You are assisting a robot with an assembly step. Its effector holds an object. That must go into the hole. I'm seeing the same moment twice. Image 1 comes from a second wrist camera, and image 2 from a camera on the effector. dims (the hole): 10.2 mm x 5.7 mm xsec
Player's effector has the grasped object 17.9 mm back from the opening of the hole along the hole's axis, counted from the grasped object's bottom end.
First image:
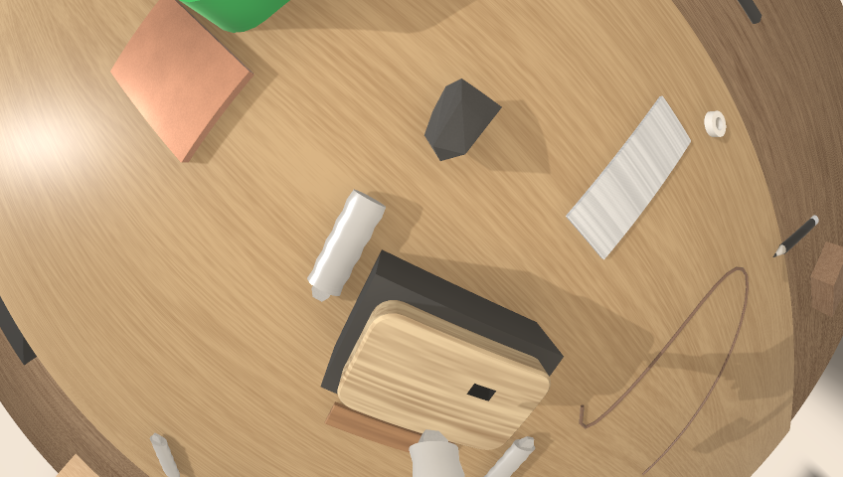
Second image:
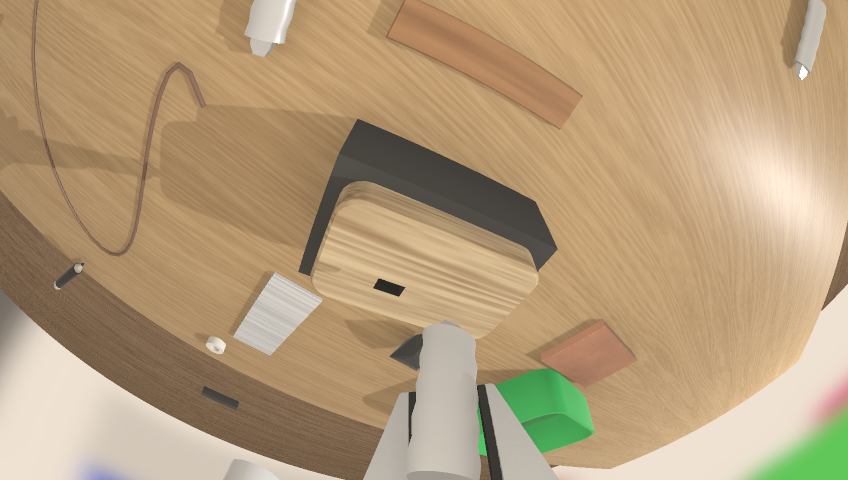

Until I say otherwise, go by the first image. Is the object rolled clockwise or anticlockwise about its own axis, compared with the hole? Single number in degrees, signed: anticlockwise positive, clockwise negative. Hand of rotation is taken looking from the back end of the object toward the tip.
3

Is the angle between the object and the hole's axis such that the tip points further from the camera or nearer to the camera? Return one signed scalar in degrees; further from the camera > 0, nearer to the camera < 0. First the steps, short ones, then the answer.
If it were straight, the object would be seen about 46° from end-on
It's seen about 60° from end-on
Its back end leans 60 - 46 = 14° further from the camera, so its tip points nearer to the camera
Answer: -14

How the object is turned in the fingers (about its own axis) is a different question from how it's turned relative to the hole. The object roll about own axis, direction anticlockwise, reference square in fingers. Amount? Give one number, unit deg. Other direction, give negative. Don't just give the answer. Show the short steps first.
Across its tip, its midline runs from [424, 431] to [437, 432]
Square in the fingers, that would run from [423, 433] to [438, 430]
So it's rolled about 30° clockwise
Answer: -30

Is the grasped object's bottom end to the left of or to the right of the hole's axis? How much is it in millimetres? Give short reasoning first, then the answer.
Tip at [430, 432], hole at [481, 392]
Gap along the axis ≈ 17.9 mm
Pushed straight in, it lands at [427, 399]
Its miss has a component of 54.5 px to the left
Scale that way ≈ 2.67 px/mm
Offset = 54.5 / 2.67 = 20.4 mm
Answer: 20.4 mm left

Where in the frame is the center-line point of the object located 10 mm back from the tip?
[435, 457]

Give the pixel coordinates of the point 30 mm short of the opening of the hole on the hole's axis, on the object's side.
[500, 449]

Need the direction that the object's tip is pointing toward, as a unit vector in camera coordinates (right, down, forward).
[-0.13, -0.44, 0.89]

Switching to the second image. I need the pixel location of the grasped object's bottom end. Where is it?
[450, 324]

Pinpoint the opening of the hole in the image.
[389, 287]

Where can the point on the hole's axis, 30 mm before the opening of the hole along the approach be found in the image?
[382, 360]

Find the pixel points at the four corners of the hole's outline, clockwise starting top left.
[378, 278], [405, 287], [399, 296], [372, 288]

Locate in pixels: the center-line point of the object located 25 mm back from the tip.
[447, 385]

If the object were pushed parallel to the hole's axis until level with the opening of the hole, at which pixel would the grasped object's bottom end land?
[447, 284]

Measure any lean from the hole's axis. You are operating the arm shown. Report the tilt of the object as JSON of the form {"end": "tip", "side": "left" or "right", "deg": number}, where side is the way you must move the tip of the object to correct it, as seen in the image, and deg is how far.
{"end": "tip", "side": "left", "deg": 5}

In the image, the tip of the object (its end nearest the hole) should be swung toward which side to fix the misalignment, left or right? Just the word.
left

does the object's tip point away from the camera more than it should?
yes
